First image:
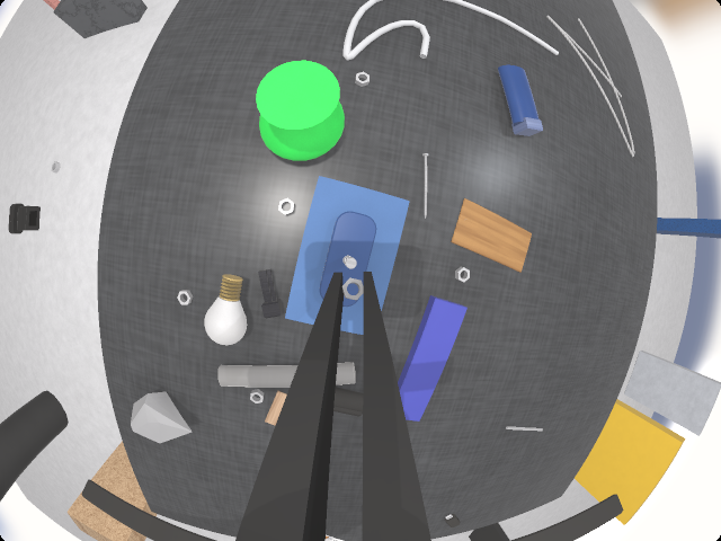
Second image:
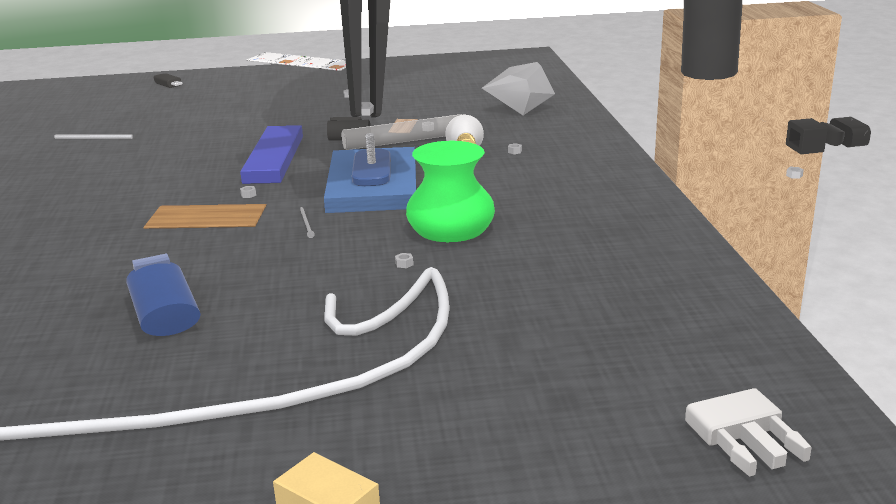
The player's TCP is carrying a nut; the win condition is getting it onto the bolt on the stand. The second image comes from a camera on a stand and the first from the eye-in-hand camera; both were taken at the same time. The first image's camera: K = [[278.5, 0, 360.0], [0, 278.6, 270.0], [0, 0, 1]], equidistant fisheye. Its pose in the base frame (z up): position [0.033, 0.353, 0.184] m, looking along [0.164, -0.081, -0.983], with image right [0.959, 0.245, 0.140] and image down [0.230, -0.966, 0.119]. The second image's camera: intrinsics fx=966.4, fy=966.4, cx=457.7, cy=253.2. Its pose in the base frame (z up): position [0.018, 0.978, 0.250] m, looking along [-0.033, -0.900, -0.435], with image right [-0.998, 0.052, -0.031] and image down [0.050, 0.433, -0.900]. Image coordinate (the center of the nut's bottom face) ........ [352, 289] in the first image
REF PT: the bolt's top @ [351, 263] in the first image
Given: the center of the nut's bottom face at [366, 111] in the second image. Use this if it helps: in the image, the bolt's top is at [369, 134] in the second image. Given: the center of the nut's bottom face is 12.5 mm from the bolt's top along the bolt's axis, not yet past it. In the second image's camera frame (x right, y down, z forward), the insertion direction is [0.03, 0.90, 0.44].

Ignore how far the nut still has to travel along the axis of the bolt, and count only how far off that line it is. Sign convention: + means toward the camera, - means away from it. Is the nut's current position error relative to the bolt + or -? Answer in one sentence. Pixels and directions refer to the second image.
The error is -.

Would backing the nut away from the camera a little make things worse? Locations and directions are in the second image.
Yes

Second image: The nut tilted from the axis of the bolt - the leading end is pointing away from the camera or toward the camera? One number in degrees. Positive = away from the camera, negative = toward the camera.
+15

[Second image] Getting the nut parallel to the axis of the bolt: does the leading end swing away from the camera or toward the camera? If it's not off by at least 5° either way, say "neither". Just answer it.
toward

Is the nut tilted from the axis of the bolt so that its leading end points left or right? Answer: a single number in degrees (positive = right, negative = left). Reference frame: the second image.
-2

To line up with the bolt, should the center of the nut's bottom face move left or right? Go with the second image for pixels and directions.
right

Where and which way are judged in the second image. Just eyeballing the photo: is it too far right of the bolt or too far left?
It's too far left.
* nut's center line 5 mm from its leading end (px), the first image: [353, 288]
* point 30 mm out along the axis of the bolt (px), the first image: [358, 270]
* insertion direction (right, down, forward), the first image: [-0.14, -0.12, 0.98]
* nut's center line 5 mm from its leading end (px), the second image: [365, 105]
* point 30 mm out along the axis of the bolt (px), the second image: [366, 91]
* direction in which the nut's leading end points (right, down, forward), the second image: [-0.03, 0.76, 0.64]
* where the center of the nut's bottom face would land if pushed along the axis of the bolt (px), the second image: [367, 129]
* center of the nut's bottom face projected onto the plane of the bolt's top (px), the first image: [349, 285]
